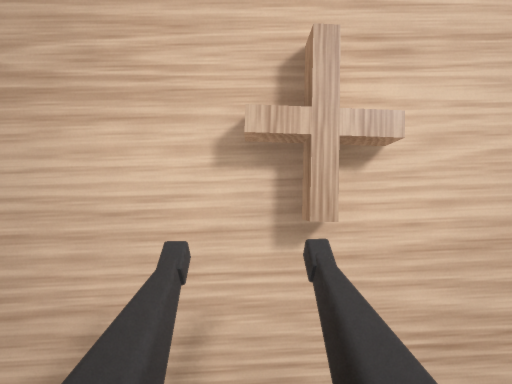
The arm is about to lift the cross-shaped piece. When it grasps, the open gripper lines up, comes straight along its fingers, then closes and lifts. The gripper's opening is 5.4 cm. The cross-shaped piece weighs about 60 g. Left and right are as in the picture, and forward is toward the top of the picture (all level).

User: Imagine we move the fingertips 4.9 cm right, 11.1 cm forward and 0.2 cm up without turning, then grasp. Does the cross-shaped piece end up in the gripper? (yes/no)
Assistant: no

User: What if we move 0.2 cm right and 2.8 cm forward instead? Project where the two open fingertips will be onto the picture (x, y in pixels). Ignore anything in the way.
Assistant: (194, 190) and (307, 189)
